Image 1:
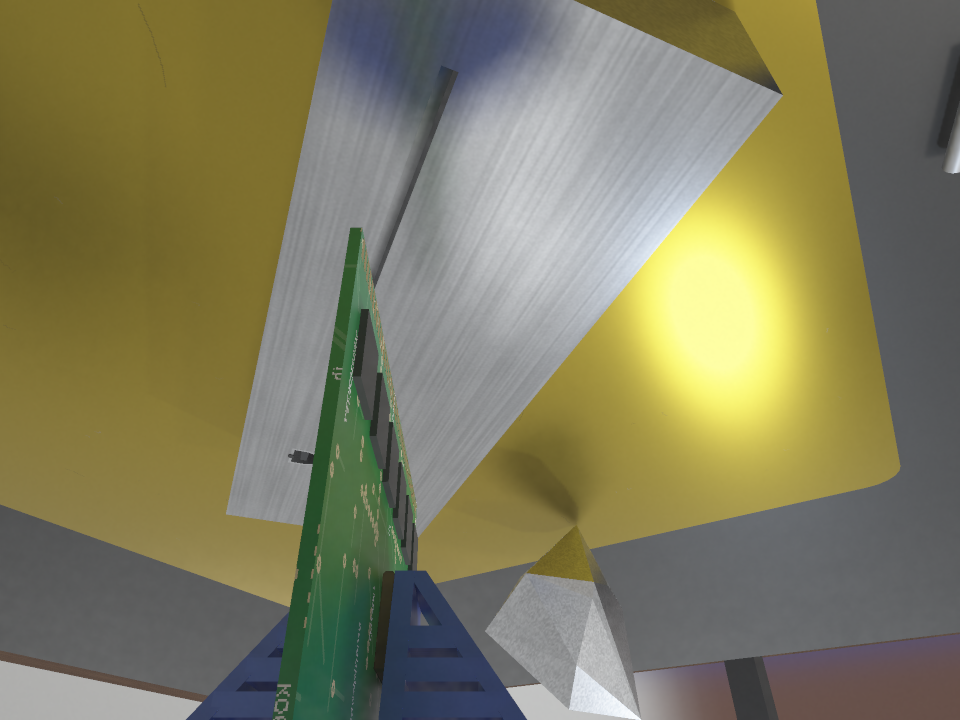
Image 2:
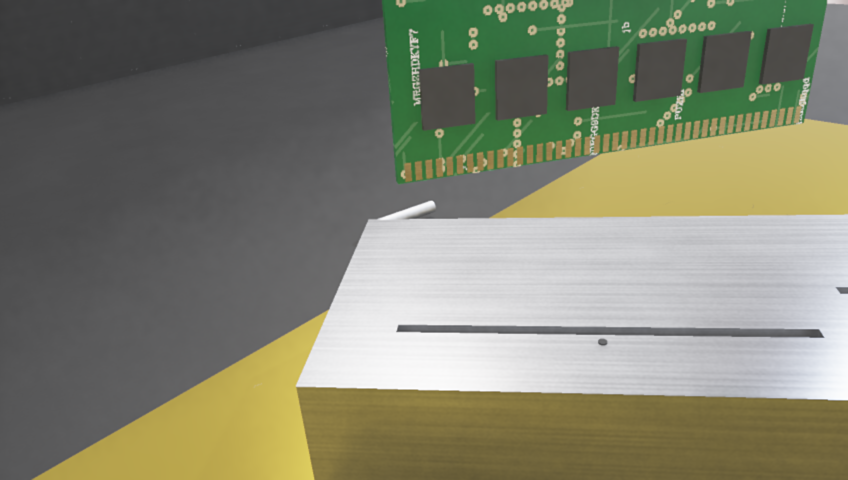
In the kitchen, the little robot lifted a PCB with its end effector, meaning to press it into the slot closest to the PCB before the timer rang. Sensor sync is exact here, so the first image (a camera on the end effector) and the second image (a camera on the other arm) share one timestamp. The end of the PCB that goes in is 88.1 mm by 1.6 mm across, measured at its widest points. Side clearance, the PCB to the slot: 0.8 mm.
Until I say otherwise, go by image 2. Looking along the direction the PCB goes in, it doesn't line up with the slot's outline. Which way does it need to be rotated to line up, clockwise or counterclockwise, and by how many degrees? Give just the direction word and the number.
clockwise 22
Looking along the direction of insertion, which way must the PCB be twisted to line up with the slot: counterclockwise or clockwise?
clockwise
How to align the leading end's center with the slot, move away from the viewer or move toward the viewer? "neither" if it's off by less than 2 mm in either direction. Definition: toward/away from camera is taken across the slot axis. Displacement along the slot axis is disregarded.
Toward
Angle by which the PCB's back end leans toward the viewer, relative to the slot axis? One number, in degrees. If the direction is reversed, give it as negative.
-1
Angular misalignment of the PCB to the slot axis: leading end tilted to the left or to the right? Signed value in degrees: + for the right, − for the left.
-1
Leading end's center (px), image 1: [393, 406]
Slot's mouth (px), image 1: [381, 252]
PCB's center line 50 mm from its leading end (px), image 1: [370, 707]
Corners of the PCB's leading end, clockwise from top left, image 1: [353, 238], [364, 238], [416, 500], [409, 501]
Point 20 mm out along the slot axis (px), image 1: [372, 319]
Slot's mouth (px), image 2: [600, 330]
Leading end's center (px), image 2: [612, 151]
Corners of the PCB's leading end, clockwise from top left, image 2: [407, 180], [789, 122], [795, 124], [409, 183]
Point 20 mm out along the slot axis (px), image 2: [605, 249]
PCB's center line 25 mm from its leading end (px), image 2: [621, 21]
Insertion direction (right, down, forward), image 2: [0.07, 0.89, 0.46]
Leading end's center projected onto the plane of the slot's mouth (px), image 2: [603, 314]
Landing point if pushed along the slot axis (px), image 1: [407, 264]
